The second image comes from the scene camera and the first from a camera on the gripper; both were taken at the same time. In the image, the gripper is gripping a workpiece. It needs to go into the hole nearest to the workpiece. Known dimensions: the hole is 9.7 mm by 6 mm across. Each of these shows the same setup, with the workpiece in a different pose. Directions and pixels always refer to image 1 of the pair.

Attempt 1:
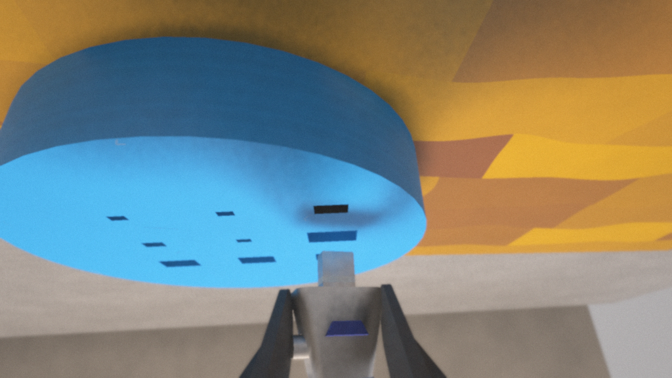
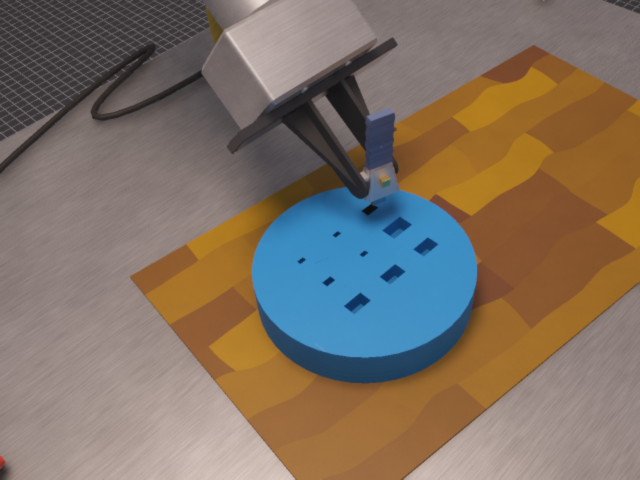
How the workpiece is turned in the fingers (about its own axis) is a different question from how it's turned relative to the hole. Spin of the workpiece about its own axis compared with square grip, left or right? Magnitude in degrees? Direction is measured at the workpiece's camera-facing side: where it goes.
17° right
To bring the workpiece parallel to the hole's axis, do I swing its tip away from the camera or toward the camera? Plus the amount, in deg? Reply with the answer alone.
2° away
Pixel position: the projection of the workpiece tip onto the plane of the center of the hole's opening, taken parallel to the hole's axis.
(333, 217)
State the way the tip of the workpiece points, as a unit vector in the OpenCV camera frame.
[-0.05, -0.91, 0.41]

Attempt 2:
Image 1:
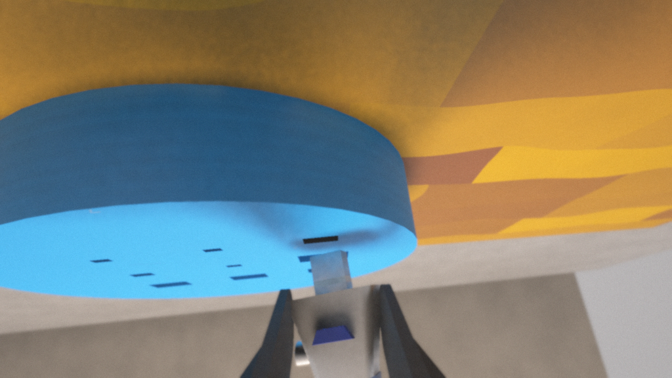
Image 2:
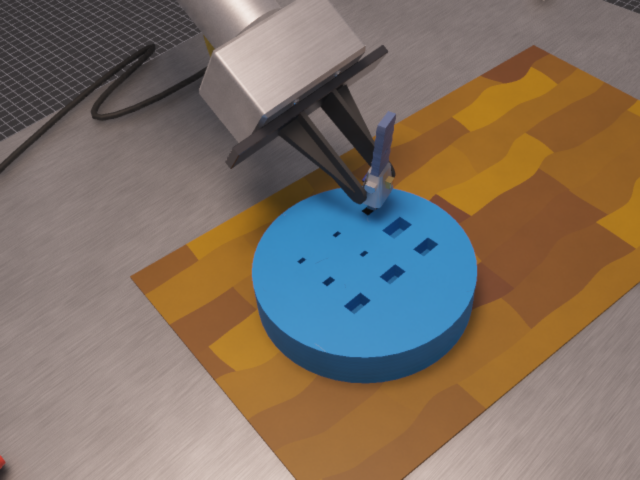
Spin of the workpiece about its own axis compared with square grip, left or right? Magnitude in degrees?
19° left
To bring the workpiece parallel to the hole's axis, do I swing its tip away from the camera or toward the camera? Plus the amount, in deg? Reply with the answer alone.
5° away
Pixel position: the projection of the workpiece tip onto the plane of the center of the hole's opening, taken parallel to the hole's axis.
(326, 240)
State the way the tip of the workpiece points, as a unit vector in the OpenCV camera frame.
[-0.18, -0.94, 0.28]

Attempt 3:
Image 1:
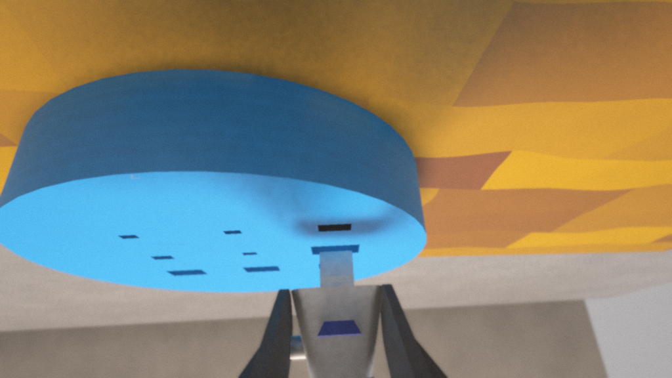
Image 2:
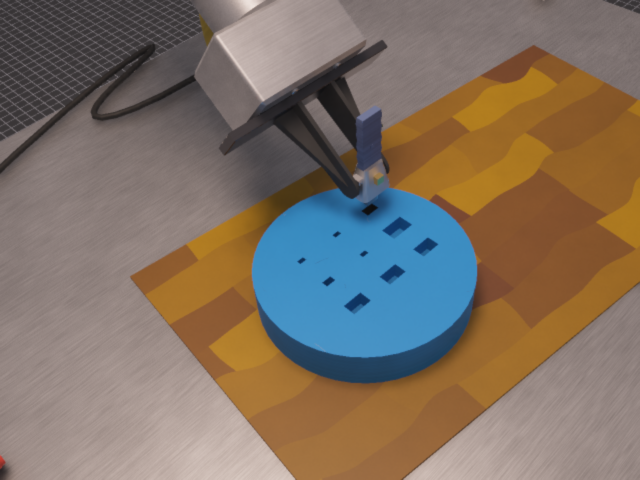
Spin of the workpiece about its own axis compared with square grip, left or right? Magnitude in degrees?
0°
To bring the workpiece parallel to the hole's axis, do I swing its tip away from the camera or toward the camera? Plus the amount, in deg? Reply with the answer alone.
0°
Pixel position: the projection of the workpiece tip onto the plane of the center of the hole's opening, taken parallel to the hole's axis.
(334, 227)
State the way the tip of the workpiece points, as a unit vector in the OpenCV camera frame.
[-0.05, -0.91, 0.42]

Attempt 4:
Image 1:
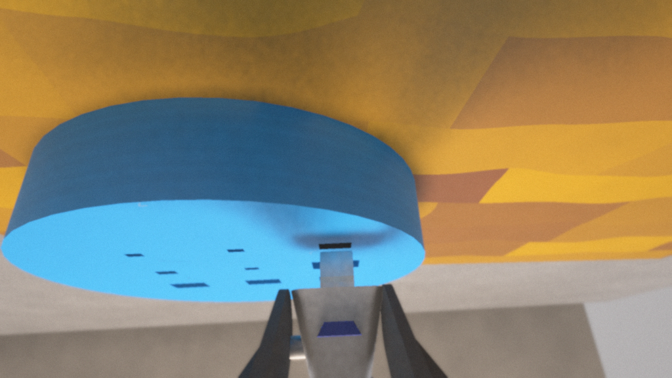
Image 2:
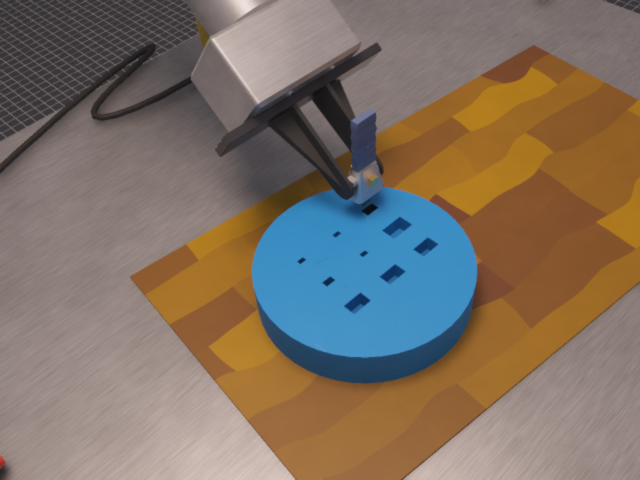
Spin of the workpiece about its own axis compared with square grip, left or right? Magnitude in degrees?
0°
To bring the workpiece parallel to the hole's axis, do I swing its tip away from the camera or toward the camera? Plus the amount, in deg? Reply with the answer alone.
1° away
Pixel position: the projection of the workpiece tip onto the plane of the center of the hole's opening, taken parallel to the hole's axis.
(335, 241)
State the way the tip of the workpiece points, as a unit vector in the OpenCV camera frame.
[-0.04, -0.91, 0.40]

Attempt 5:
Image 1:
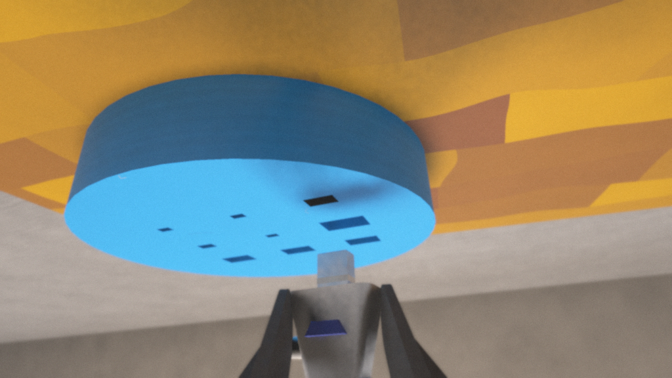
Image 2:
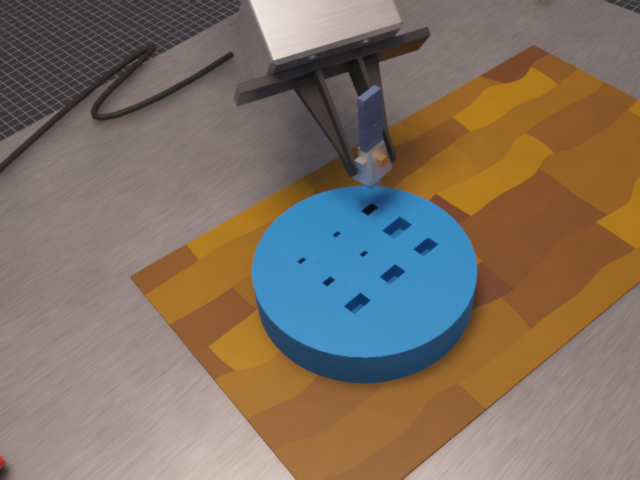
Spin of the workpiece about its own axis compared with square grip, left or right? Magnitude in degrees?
24° left
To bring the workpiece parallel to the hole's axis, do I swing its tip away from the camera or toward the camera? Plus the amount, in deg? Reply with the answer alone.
1° toward
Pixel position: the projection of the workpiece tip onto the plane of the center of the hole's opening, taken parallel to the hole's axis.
(333, 196)
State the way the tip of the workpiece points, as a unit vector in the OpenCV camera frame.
[-0.03, -0.90, 0.44]
